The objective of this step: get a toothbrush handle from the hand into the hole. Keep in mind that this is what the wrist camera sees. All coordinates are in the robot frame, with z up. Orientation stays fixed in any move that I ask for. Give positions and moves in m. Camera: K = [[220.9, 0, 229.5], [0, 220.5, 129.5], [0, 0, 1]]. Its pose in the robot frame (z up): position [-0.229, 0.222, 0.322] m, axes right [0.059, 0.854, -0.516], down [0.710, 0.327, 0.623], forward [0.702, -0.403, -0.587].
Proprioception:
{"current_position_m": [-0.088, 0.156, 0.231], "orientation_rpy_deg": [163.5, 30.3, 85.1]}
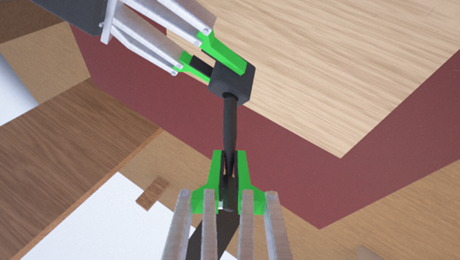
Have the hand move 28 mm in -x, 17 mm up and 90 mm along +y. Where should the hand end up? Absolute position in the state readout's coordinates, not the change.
[-0.116, 0.246, 0.248]
